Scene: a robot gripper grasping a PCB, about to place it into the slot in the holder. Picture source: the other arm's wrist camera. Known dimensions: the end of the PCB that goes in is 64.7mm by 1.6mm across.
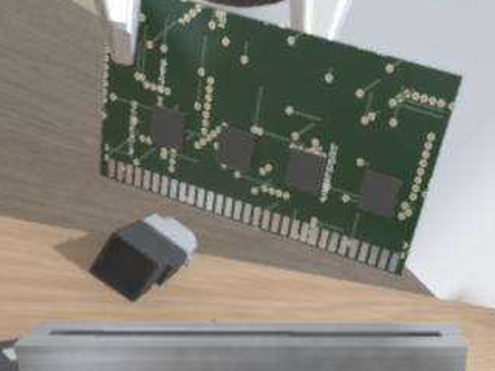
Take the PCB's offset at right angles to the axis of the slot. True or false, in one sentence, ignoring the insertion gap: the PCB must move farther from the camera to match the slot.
False, it must not move farther from the camera.
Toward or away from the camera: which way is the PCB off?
Away from the camera
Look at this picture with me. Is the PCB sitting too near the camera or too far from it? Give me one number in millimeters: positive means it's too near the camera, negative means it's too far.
-23.8 mm
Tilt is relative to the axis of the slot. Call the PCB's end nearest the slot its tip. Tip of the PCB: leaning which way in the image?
Left
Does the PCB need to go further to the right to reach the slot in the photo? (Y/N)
N
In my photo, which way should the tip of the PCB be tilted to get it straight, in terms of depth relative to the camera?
Toward the camera
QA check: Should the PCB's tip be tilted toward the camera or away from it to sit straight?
The tip should be tilted 3.5° toward the camera.
